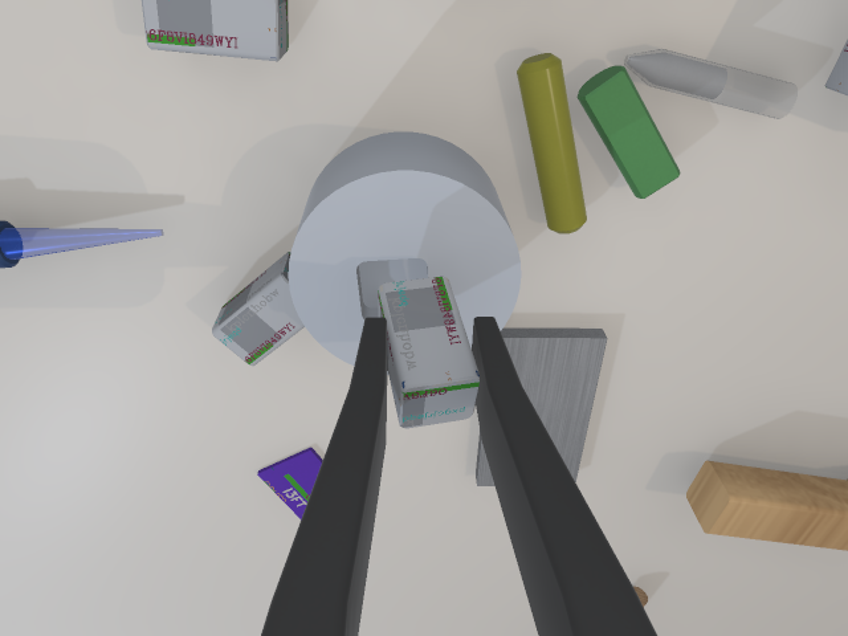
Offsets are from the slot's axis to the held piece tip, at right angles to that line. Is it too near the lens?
Yes

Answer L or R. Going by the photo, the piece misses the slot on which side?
R

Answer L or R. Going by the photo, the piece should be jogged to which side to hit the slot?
L

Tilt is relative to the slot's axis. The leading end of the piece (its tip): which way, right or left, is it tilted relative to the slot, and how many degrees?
Left, 10°

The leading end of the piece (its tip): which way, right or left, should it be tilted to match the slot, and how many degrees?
Right, 10°

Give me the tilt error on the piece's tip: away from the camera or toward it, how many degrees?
Toward the camera, 19°

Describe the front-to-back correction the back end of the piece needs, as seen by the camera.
Leaning toward the camera

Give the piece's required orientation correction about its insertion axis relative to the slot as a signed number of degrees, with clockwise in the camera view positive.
-4°

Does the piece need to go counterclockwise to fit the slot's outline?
Yes
